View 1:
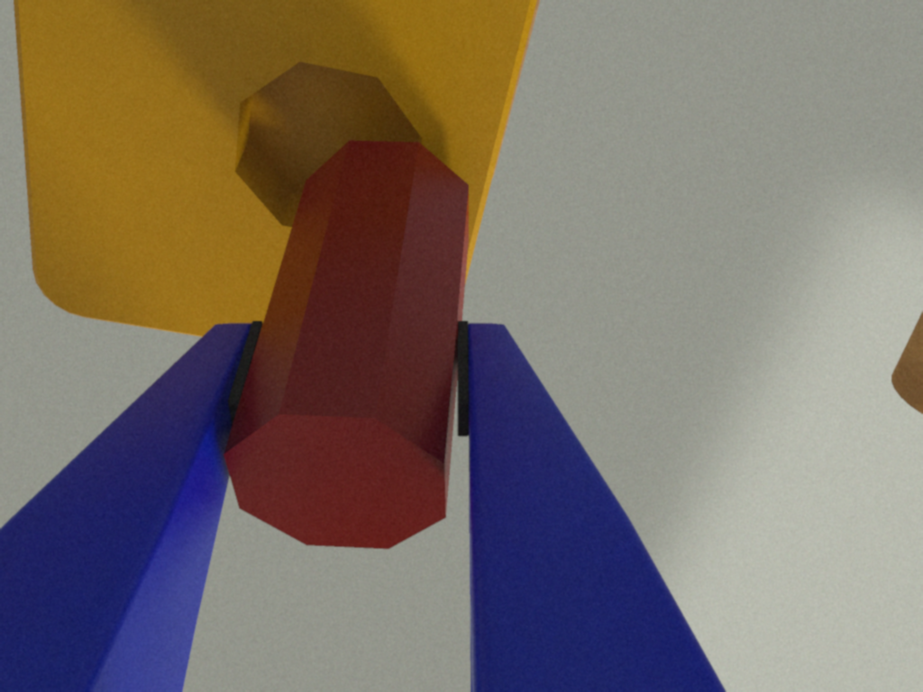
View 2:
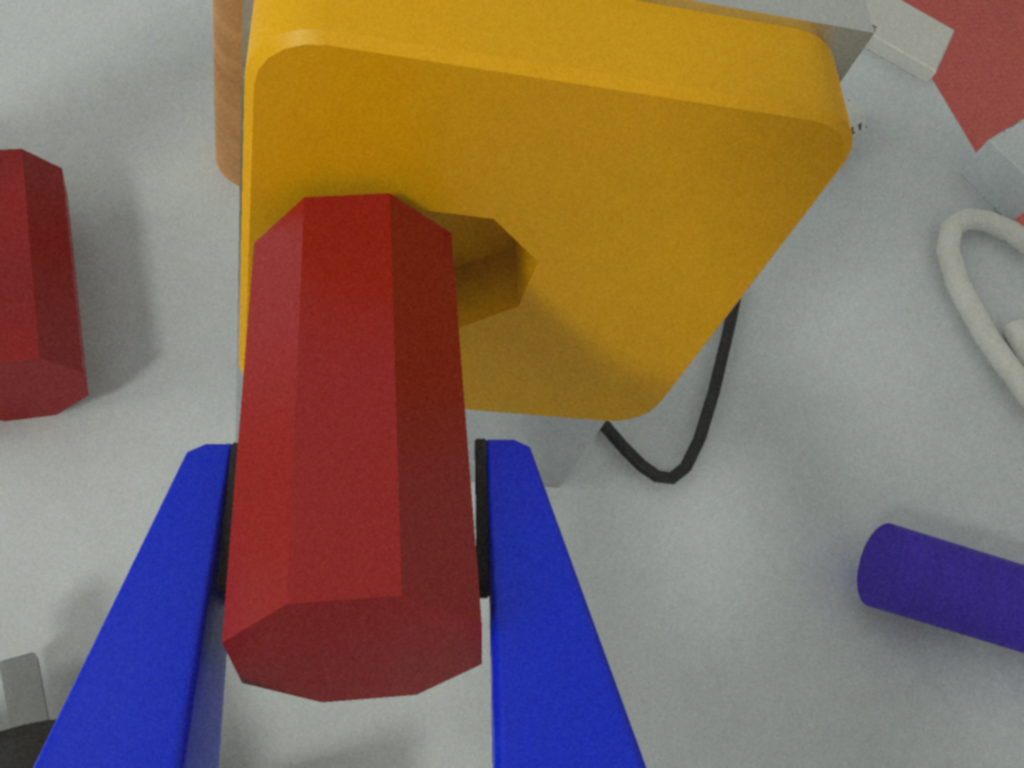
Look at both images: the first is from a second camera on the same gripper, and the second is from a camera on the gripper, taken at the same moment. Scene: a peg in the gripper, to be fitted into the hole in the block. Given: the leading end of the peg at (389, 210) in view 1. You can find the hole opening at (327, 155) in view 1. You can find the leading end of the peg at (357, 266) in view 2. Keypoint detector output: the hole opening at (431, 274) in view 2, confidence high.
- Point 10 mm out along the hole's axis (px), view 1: (319, 184)
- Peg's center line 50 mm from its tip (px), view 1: (343, 457)
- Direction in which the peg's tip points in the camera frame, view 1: [0.06, -0.70, 0.71]
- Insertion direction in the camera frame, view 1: [0.00, -0.60, 0.80]
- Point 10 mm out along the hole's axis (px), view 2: (431, 334)
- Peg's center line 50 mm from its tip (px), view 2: (358, 614)
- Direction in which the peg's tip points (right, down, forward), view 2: [-0.09, -0.80, 0.60]
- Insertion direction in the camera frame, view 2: [-0.03, -0.88, 0.48]
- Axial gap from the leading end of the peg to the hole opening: 3.9 mm
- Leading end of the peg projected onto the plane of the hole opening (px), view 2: (358, 242)
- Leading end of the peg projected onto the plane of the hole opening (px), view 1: (390, 198)

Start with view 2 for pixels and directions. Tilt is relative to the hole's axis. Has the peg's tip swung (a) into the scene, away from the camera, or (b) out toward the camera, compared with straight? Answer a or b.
a

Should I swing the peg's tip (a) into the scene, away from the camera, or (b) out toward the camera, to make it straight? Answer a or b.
b

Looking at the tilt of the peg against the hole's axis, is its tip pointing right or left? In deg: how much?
Left, 2.5 degrees

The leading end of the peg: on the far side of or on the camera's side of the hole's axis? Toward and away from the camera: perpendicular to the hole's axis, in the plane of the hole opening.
Camera's side

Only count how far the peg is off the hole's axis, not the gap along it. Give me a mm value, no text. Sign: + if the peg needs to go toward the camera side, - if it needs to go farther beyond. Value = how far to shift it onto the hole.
-6.8

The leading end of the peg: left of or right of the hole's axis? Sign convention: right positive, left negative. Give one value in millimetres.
-10.2

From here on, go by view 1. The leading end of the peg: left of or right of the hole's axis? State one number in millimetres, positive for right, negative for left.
11.1

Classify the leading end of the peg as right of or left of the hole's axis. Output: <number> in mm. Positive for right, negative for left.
11.1

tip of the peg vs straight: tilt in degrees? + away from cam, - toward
-8.7°
